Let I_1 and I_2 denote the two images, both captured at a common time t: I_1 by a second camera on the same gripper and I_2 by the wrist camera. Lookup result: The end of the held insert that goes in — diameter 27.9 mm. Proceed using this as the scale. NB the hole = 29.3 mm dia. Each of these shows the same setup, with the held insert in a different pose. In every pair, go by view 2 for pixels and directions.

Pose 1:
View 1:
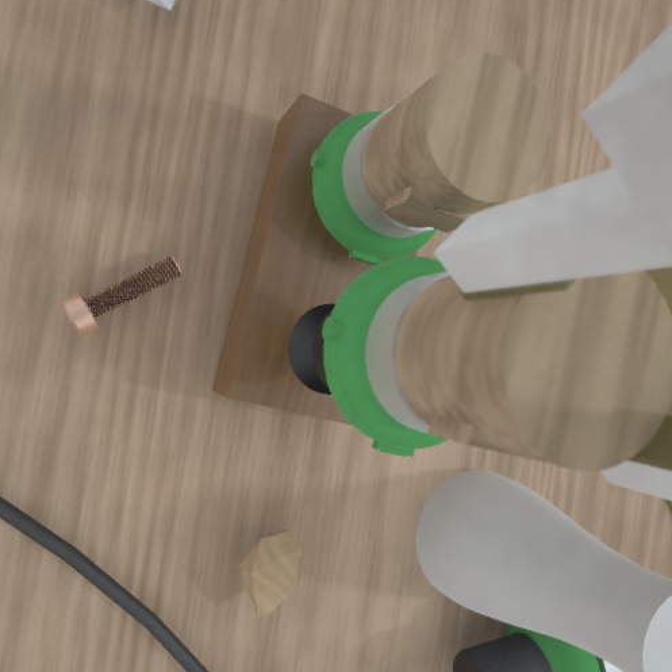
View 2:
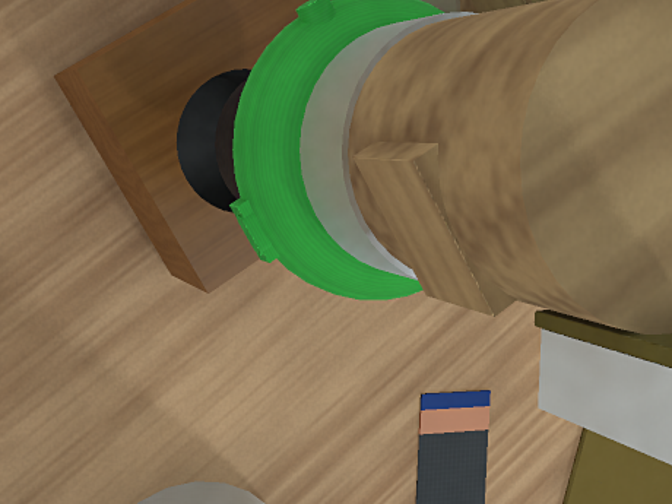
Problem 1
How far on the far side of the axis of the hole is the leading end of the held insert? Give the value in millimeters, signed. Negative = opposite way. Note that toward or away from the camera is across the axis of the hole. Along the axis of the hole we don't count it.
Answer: 0.0

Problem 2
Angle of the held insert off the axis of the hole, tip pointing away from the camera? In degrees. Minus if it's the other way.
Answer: 0

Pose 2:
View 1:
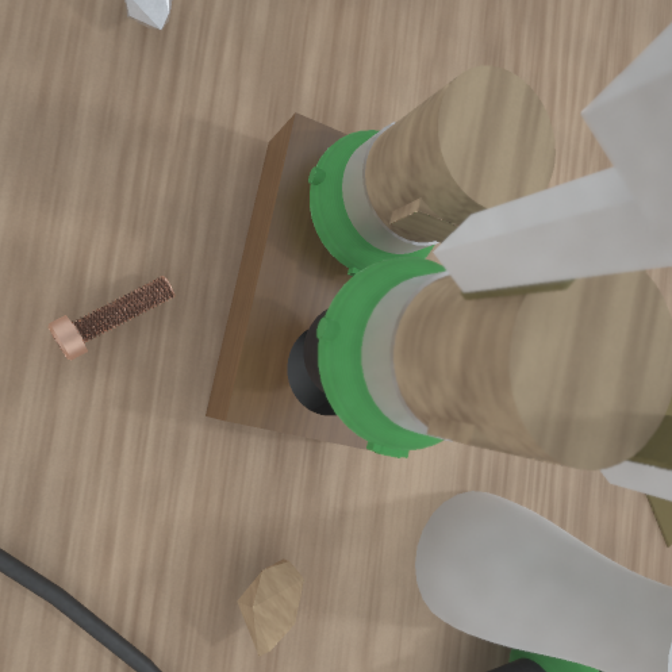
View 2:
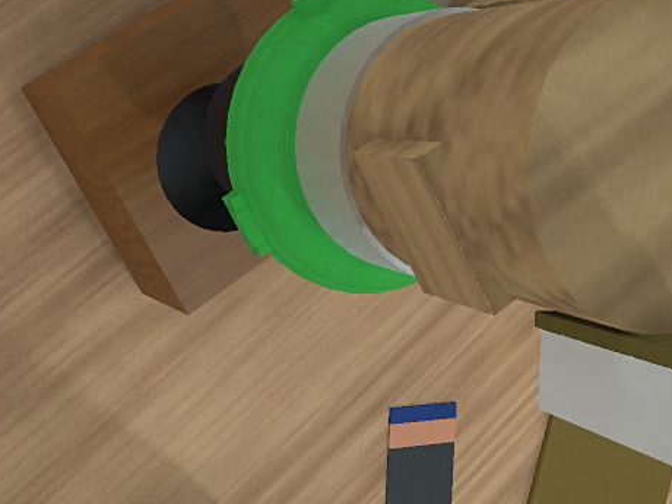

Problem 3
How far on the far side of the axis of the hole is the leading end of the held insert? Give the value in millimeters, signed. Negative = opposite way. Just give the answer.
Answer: +1.8

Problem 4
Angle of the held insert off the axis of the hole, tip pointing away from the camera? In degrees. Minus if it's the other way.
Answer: +3

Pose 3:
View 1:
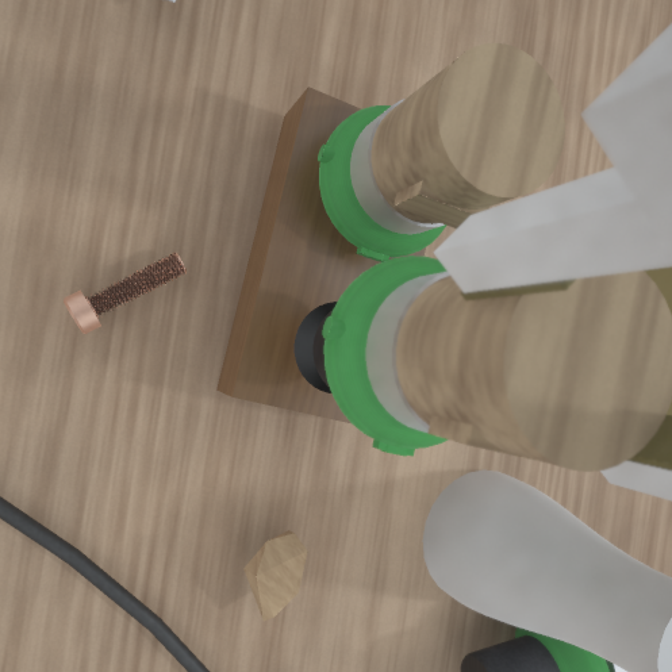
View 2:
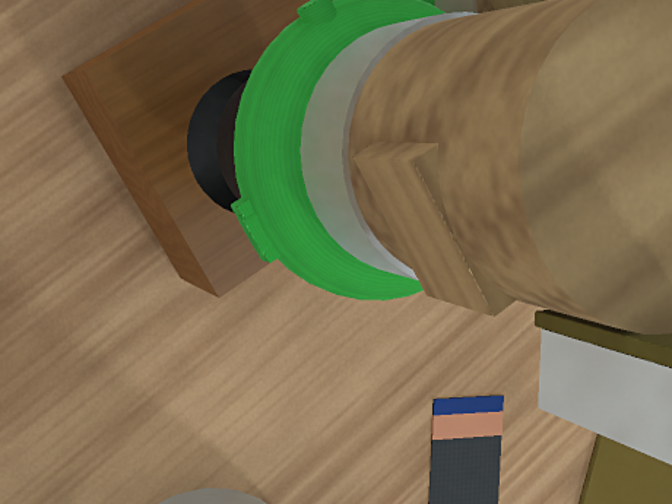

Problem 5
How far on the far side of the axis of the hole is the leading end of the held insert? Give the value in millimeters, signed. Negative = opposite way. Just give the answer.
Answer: -0.5

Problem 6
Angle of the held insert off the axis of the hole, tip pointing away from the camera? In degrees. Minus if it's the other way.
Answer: 0

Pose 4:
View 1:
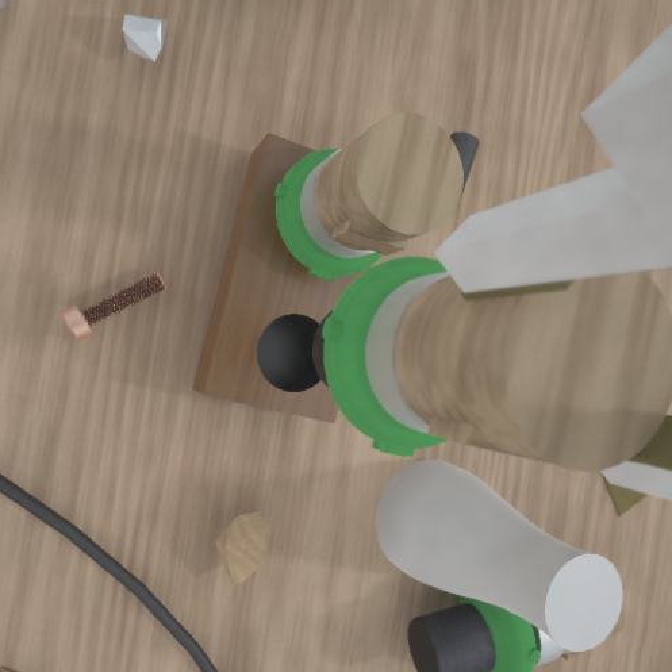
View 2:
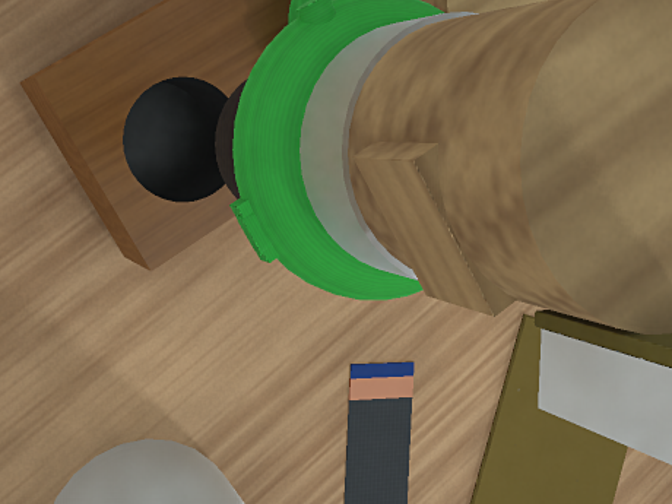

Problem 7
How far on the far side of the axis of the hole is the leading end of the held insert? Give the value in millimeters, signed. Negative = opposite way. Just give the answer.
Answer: +2.9

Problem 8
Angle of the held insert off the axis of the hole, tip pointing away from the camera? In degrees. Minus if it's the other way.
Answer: 0
